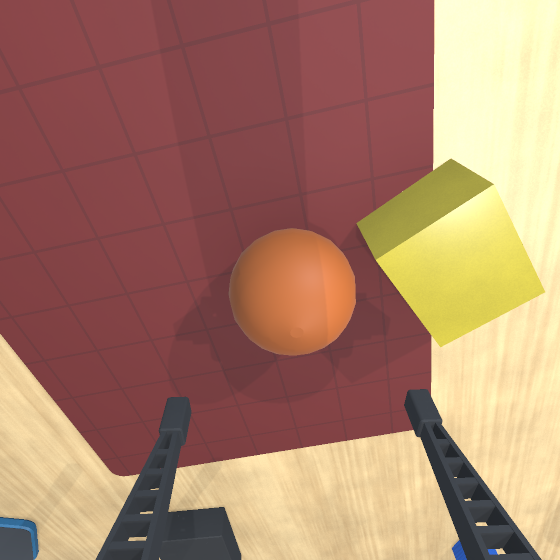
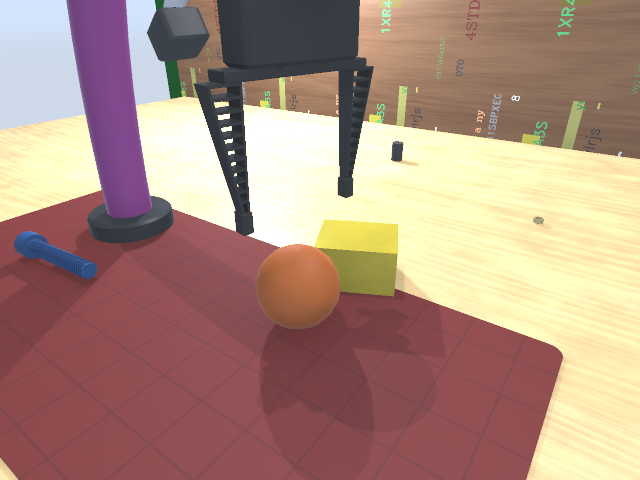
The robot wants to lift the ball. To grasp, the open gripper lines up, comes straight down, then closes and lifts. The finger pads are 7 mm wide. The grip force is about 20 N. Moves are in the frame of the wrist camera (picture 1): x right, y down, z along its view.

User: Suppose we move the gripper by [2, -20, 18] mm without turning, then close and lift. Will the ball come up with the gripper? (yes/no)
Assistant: no

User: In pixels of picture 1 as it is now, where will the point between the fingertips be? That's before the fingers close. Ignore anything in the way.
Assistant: [300, 340]
